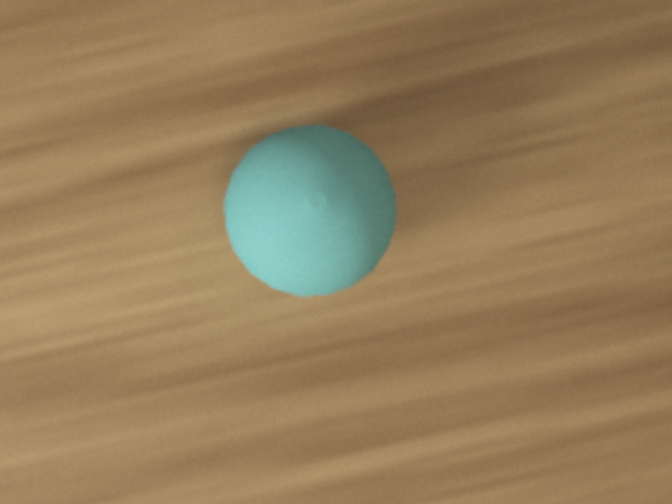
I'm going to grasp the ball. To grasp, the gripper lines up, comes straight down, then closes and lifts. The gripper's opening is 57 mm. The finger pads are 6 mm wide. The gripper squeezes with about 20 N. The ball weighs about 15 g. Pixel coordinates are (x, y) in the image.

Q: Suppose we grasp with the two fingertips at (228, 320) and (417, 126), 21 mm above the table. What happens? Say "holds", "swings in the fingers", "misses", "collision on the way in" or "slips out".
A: holds
